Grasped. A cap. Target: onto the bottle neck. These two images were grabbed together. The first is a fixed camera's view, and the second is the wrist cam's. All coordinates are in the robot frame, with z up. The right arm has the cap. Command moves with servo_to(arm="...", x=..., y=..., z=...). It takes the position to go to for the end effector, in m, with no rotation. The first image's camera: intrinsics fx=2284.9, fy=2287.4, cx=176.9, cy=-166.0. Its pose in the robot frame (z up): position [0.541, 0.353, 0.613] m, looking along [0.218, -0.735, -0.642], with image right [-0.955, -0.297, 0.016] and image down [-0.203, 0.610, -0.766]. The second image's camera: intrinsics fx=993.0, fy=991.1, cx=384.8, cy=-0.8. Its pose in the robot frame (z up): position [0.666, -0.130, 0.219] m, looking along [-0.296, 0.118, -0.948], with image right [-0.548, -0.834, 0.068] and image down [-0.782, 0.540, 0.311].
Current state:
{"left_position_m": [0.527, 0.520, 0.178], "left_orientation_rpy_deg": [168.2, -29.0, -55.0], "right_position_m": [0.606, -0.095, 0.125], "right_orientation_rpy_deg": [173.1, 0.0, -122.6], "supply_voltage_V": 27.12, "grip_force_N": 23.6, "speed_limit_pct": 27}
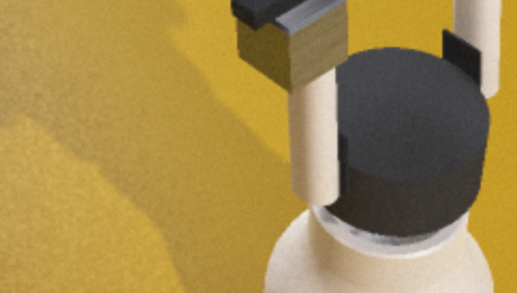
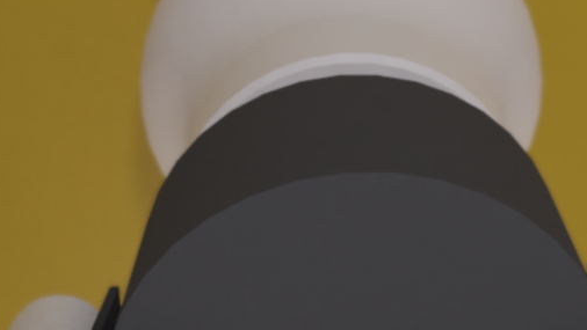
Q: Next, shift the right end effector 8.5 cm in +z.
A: servo_to(arm="right", x=0.606, y=-0.095, z=0.210)
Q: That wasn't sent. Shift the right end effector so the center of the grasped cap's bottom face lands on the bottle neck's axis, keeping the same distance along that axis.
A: servo_to(arm="right", x=0.606, y=-0.095, z=0.125)
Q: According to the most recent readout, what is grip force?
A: 23.6 N
